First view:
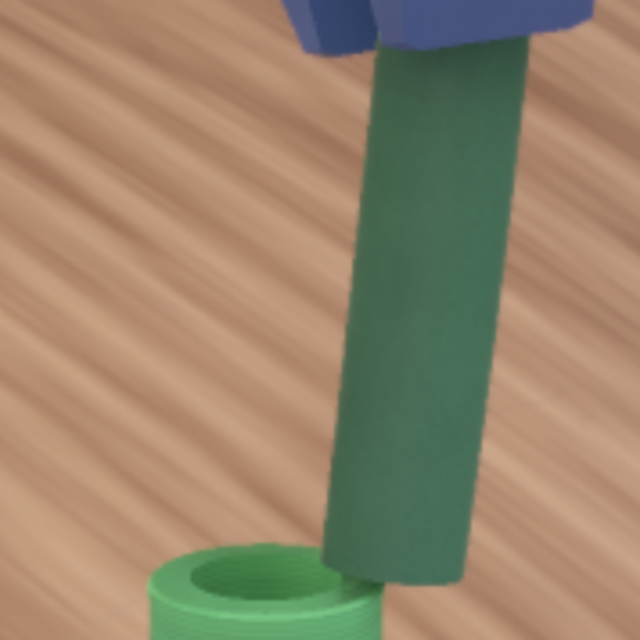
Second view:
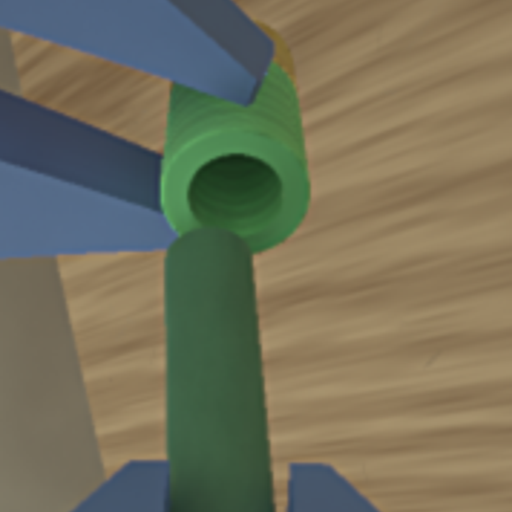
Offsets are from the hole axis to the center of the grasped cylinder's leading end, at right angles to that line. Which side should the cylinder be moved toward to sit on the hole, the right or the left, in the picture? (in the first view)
left

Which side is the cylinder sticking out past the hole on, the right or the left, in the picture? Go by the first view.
right

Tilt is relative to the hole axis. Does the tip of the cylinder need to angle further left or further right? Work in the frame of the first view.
Further right

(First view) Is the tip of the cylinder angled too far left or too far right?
Too far left

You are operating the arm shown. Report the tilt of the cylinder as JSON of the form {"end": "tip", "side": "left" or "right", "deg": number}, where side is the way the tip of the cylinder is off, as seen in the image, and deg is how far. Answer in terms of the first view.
{"end": "tip", "side": "left", "deg": 5}

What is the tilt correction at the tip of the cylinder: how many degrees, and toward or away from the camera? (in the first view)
5° away from the camera
